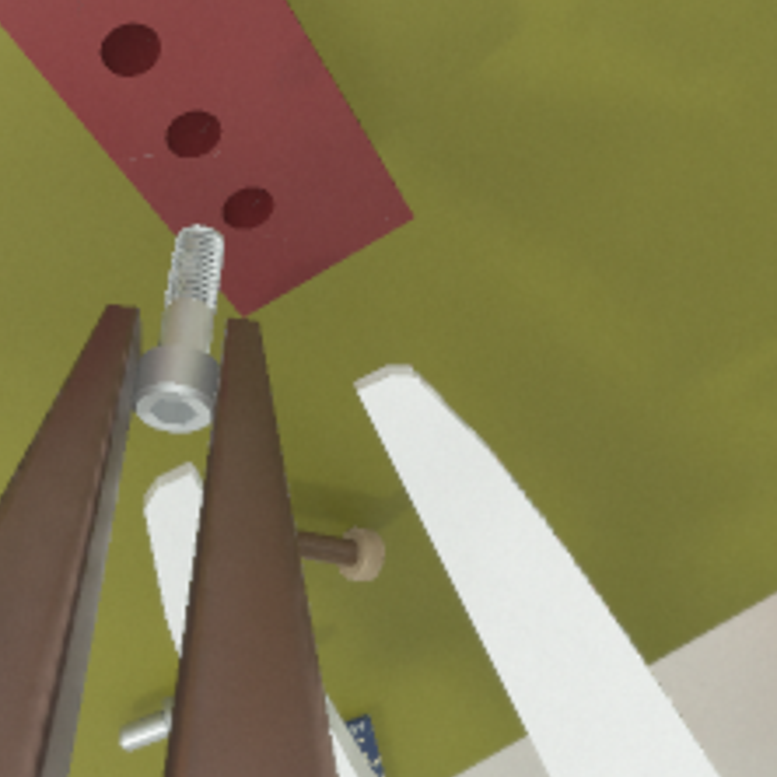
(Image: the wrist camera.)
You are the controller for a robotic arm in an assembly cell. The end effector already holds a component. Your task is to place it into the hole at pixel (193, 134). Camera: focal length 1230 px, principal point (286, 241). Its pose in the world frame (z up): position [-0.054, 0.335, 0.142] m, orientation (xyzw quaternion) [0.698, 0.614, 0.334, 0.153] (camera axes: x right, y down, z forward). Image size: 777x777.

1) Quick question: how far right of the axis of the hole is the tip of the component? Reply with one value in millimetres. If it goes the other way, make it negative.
-3.8
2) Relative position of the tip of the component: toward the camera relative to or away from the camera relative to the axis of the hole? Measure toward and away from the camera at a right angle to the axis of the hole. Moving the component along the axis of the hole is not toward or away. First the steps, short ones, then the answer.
Tip at (200, 240), hole at (193, 134)
Gap along the axis ≈ 13.4 mm
Pushed straight in, it lands at (177, 174)
Its miss has a component of 31.9 px away from the camera
Scale that way ≈ 6.28 px/mm
Offset = 31.9 / 6.28 = 5.1 mm
Answer: away
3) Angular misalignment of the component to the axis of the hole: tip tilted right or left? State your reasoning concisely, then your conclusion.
Tip at (200, 240)
20 mm back along its center line: (178, 379)
If it were straight, that would be at (242, 355)
The difference has a component of 69.5 px left
At about 9.21 px/mm, that's 69.5 / 9.21 = 7.5 mm
Its rear end leans asin(7.5 / 20) = 22° that way, so its tip points right
Answer: right
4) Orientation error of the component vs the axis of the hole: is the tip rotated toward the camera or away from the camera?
toward
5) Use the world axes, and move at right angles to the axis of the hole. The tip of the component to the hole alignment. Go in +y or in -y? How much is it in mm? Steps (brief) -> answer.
Move right ≈ 3.8 mm, along [-0.21, 0.98, 0.00]
Move away from the camera ≈ -5.1 mm, along [0.98, 0.21, 0.00]
y: 3.8 × 0.98 + -5.1 × 0.21 = 2.7 mm
Answer: 2.7 mm +y
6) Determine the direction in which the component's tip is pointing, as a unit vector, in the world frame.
[-0.16, 0.35, -0.92]
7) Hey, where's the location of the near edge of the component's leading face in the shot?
(193, 224)
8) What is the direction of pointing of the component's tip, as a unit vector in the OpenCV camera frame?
[0.08, -0.77, 0.64]
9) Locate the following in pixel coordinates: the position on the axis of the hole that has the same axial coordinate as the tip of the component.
(218, 198)
